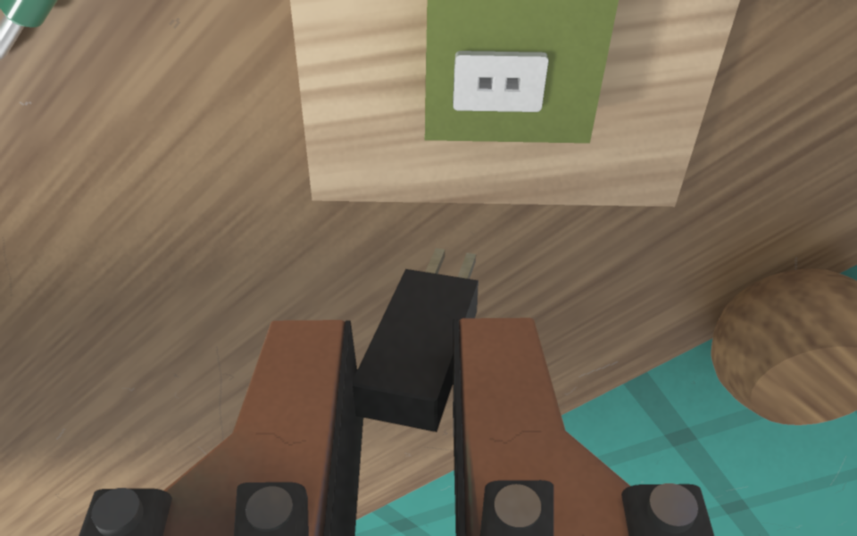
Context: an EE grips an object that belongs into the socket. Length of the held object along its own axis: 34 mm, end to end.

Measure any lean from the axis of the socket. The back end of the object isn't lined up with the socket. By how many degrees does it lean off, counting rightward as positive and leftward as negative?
-14°
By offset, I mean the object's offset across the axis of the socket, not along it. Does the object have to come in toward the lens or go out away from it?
in
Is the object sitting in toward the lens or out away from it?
out
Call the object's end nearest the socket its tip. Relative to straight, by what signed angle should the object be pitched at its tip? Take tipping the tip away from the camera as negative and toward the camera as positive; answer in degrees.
+10°
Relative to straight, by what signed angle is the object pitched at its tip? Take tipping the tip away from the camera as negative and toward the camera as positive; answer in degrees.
-10°
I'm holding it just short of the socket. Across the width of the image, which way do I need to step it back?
To the right.
